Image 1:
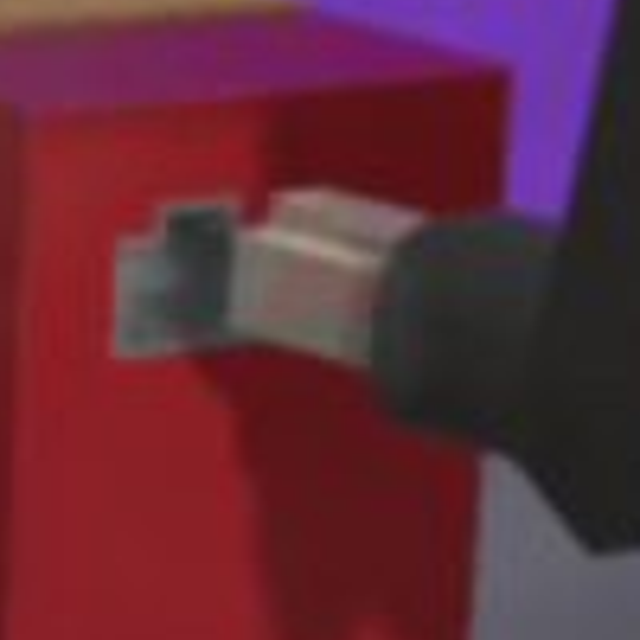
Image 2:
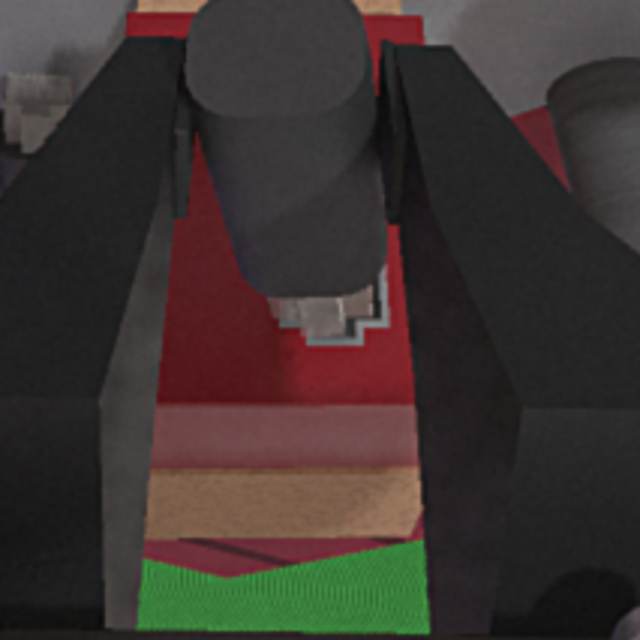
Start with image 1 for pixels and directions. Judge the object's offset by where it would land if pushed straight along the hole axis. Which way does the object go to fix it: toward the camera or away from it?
Toward the camera, 0.7 mm.
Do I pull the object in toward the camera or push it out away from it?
Pull it in toward the camera, 0.7 mm.
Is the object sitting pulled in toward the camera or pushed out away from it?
Pushed out away from the camera, 0.7 mm.
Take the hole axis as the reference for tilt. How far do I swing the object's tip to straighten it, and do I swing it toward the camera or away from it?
7.3°, away from the camera
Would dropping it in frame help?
Yes
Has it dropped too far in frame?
No
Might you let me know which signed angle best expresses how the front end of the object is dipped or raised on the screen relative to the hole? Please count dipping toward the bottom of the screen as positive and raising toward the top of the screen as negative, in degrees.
+2.7°
